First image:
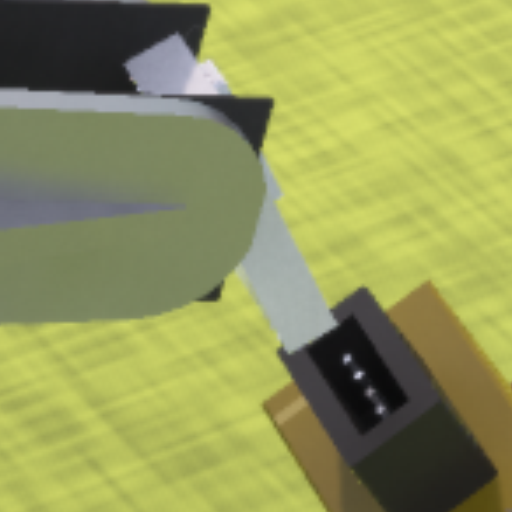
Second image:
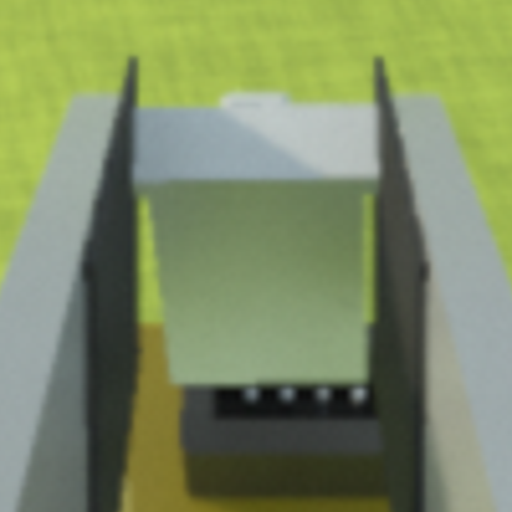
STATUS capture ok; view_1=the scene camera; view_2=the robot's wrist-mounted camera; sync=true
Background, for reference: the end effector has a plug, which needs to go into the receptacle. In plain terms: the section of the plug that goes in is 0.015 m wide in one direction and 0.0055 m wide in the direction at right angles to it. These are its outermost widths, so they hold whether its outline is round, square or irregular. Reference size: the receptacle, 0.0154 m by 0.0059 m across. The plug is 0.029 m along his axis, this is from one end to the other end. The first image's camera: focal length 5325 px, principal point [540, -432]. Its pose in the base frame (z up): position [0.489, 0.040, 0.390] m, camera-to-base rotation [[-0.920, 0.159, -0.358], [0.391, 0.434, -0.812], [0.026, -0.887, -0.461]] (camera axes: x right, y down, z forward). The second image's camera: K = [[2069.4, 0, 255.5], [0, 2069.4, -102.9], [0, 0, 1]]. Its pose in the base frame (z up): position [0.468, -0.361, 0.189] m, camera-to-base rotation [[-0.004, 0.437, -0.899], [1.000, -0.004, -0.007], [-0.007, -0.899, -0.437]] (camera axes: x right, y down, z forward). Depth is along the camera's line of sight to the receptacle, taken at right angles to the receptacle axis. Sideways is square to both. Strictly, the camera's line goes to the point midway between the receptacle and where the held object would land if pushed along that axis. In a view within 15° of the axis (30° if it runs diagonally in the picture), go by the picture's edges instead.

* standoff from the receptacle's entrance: 10.3 mm
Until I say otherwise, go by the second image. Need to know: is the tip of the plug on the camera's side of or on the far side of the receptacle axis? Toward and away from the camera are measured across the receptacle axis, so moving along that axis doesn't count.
camera's side
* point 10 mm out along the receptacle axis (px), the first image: [308, 313]
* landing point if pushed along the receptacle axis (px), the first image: [337, 363]
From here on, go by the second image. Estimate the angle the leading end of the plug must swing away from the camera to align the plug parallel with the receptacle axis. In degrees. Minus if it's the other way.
+8
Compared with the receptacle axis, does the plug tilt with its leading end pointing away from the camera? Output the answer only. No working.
no
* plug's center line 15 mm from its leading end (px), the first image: [231, 192]
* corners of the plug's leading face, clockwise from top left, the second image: [173, 323], [362, 320], [364, 383], [171, 385]
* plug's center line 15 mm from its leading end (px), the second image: [261, 250]
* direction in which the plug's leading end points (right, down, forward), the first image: [0.34, 0.77, 0.54]
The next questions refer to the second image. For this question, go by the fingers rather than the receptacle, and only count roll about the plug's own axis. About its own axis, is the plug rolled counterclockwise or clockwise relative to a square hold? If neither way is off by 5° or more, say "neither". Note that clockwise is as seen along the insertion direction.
neither
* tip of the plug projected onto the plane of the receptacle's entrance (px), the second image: [268, 398]
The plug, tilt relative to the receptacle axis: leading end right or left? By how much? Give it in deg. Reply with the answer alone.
2° right
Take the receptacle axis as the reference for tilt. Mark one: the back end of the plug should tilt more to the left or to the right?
right
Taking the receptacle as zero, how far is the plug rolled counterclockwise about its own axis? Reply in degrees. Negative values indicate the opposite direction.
0
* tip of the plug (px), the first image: [287, 300]
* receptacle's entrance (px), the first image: [357, 374]
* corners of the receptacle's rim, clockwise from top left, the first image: [305, 349], [352, 313], [410, 400], [361, 436]
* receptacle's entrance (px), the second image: [305, 386]
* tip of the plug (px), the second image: [268, 352]
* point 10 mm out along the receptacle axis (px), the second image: [306, 341]
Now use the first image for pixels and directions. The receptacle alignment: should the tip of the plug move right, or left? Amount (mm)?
0.8 mm right
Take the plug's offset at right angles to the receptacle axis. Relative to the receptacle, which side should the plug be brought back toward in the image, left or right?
Right
